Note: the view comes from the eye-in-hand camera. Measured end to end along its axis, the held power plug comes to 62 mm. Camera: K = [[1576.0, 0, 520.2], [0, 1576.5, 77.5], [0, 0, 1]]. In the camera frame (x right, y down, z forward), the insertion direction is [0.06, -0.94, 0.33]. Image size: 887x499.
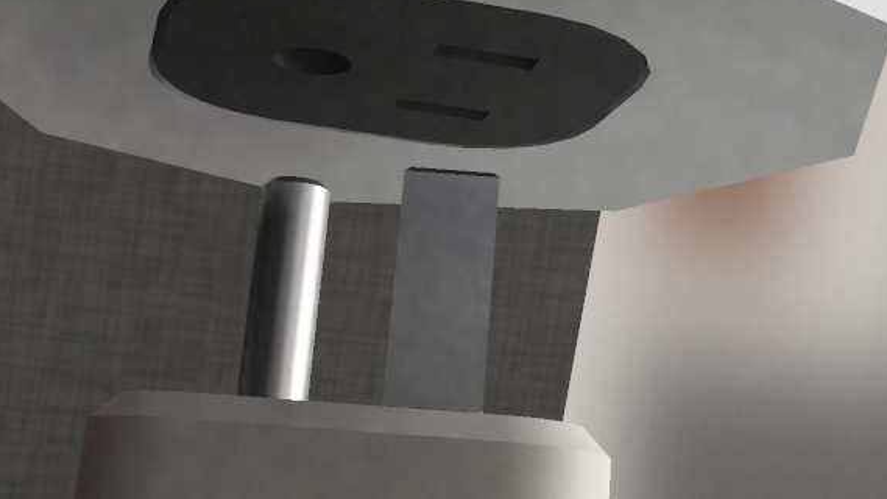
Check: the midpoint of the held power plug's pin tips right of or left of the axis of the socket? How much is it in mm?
left, 0.1 mm
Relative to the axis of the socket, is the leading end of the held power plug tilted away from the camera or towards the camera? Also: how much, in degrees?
towards, 1 deg
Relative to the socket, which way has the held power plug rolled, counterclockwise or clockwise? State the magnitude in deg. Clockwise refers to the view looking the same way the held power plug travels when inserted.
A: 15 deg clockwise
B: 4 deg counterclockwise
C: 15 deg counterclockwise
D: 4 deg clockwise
C
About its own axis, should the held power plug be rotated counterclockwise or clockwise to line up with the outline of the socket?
clockwise
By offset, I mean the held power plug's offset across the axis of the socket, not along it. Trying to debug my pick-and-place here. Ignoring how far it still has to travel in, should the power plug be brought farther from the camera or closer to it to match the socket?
Closer
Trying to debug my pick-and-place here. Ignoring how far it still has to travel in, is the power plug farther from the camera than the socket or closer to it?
Farther
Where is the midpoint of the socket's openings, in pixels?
(393, 74)
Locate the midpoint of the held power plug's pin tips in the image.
(380, 189)
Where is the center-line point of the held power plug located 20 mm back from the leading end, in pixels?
(351, 482)
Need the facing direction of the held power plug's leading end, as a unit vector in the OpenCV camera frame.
[0.07, -0.95, 0.32]
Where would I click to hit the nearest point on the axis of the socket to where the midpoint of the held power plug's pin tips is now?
(383, 186)
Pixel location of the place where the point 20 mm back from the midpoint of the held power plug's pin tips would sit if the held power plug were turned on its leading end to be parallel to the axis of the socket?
(353, 481)
